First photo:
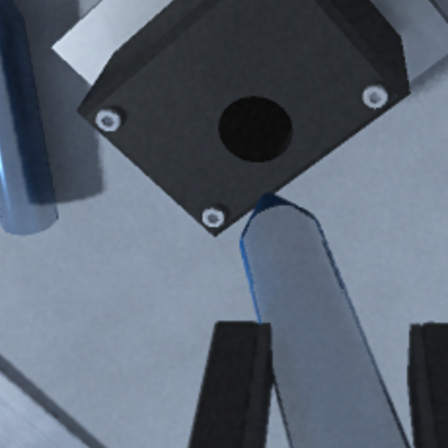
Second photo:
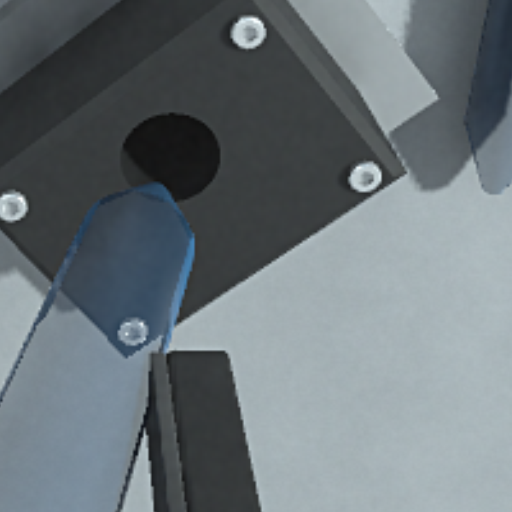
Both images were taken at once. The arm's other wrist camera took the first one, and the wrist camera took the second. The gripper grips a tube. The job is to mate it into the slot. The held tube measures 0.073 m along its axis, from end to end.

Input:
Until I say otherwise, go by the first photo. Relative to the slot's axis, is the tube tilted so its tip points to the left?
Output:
yes
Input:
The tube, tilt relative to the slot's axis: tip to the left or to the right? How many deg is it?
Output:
left, 14 degrees
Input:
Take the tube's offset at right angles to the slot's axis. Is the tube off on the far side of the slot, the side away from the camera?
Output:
Yes
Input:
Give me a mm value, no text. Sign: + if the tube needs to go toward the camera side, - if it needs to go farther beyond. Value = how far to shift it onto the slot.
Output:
4.0
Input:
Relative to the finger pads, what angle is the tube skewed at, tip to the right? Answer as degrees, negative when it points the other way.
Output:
-14
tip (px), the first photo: (268, 200)
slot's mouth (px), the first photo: (255, 130)
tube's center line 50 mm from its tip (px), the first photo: (326, 380)
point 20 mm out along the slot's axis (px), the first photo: (246, 177)
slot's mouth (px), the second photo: (170, 158)
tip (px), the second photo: (155, 194)
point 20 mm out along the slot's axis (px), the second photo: (182, 221)
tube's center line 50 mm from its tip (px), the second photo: (71, 415)
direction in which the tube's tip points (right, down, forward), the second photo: [0.26, -0.41, 0.88]
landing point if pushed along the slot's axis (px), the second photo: (145, 131)
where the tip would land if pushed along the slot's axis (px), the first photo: (276, 150)
